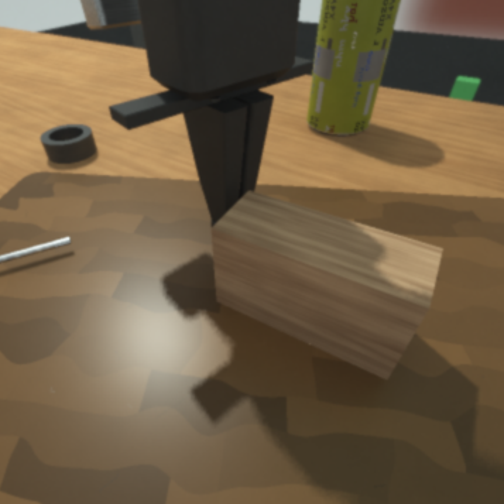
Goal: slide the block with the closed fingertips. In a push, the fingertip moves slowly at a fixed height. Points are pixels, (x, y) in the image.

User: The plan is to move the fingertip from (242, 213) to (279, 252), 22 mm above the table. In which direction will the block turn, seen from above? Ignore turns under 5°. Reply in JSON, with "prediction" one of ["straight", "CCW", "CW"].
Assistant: {"prediction": "CCW"}
